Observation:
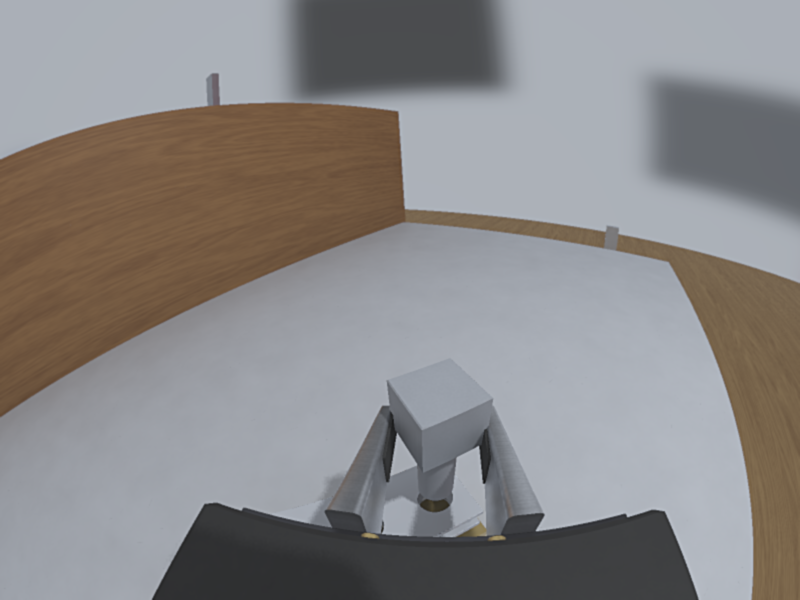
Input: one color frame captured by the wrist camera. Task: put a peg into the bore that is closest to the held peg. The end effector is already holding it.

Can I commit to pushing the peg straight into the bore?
Yes. It's lined up and straight, so guide it straight in.
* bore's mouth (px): [435, 497]
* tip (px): [435, 485]
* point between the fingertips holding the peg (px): [437, 418]
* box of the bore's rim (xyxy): [416, 482, 453, 512]
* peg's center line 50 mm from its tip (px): [437, 426]
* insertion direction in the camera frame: [0.06, 0.90, 0.43]
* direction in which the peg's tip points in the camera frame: [0.06, 0.90, 0.43]
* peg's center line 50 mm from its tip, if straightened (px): [437, 426]
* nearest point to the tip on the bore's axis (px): [435, 485]
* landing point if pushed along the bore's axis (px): [435, 497]
